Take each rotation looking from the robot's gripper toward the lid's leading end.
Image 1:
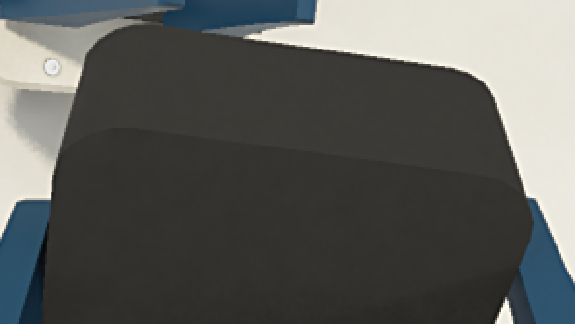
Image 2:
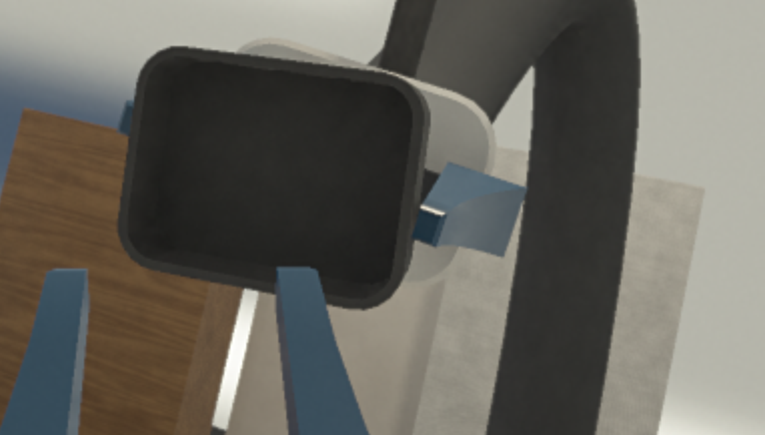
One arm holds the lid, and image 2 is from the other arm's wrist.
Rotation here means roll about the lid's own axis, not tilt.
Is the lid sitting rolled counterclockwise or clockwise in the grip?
Clockwise
